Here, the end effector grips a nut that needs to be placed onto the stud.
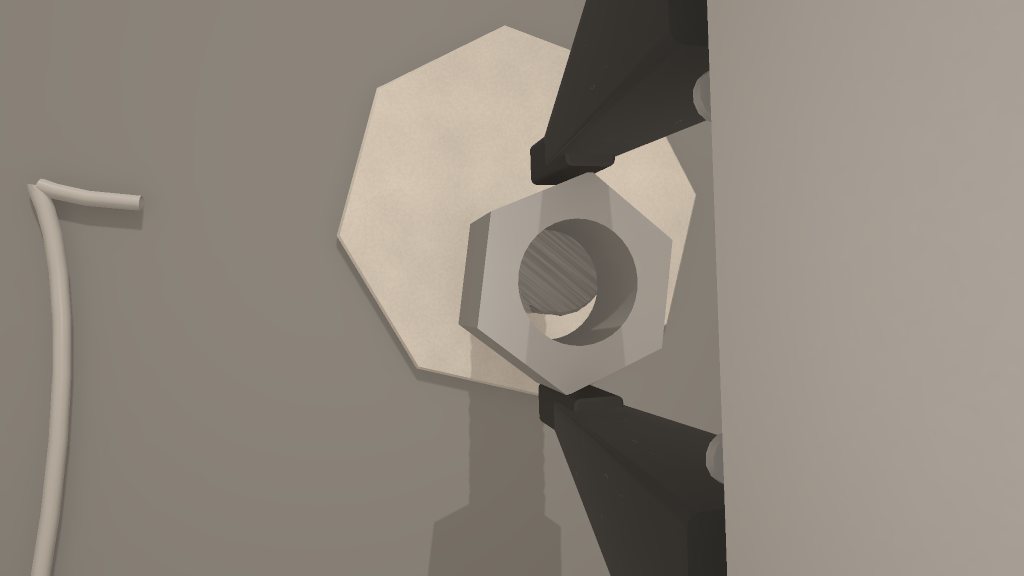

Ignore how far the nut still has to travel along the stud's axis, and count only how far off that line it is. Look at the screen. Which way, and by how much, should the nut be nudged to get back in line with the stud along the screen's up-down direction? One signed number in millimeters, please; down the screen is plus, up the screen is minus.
-4.2 mm
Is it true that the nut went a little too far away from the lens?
No
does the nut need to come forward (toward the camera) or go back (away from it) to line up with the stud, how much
back, 4.4 mm
